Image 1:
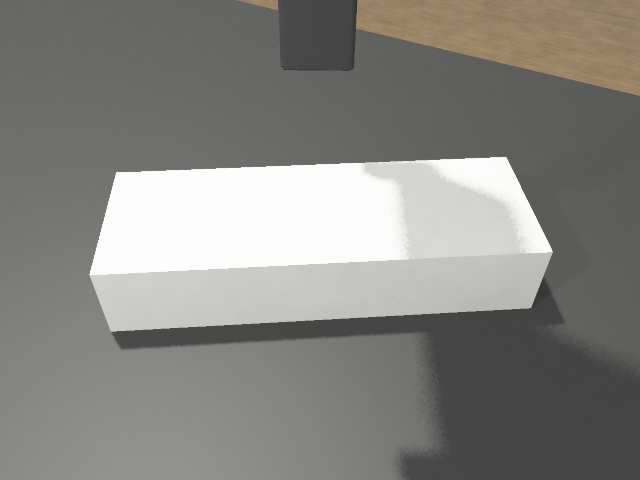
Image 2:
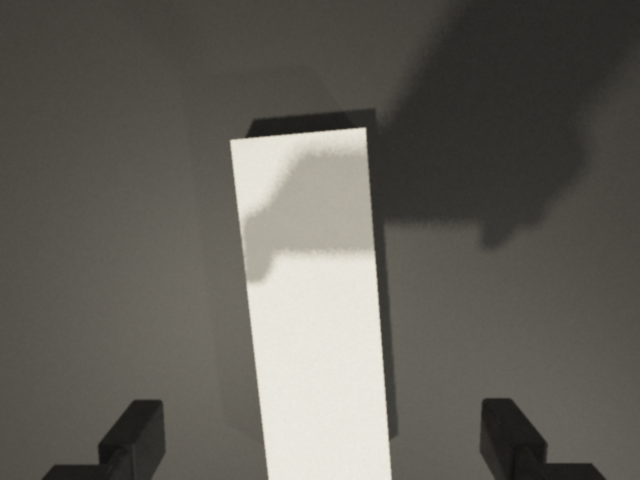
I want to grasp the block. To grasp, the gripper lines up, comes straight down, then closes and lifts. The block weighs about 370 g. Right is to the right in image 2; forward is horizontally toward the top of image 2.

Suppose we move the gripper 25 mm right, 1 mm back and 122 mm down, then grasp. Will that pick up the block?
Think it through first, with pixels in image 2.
Open fingertips: (281, 311) and (455, 311)
Their height above the table: 11 mm
Way in: a finger hits the block at (276, 310).
Answer: No
